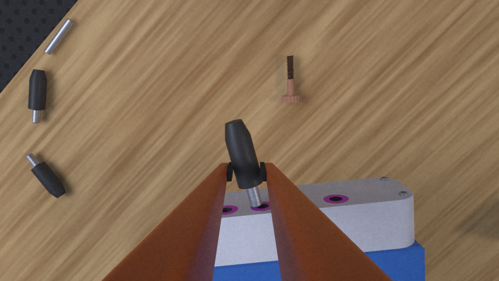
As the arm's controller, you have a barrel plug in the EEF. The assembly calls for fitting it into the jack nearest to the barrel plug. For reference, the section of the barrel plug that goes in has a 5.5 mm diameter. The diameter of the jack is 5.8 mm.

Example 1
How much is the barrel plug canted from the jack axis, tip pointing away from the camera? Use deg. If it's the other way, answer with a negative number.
+2
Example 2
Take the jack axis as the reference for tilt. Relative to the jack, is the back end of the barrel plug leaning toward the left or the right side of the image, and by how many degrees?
Toward the left side, 9 degrees
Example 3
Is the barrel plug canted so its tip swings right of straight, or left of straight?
Right
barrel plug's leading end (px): (256, 205)
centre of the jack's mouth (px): (262, 206)
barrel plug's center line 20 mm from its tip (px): (245, 165)
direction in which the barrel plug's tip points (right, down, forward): [0.26, 0.94, 0.21]
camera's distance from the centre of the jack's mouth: 16.6 cm
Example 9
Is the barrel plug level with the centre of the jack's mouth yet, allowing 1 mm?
yes
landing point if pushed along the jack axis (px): (257, 206)
